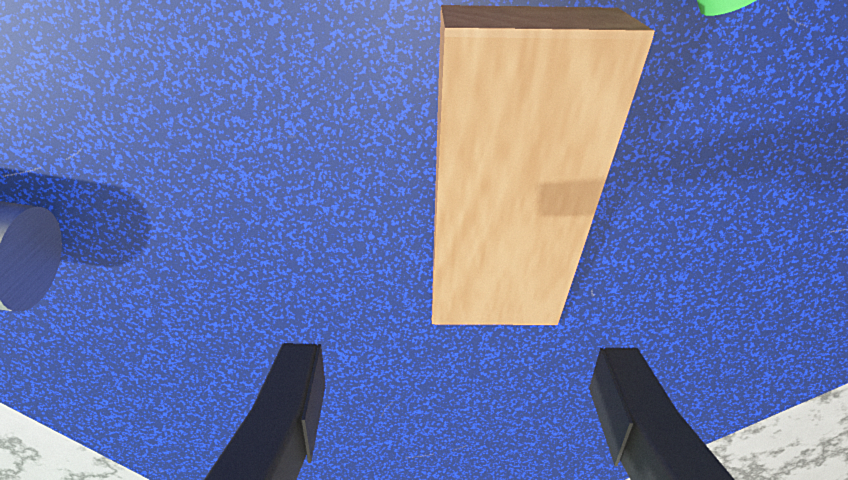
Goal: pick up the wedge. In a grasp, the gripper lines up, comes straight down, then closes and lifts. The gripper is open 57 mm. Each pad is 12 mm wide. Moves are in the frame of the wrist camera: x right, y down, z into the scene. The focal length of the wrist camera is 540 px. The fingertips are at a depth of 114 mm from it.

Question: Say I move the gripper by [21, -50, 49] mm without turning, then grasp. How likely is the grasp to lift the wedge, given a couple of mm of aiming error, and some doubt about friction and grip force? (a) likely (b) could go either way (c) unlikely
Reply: a

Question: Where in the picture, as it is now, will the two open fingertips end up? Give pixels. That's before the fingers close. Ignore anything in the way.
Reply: [425, 159] and [613, 162]
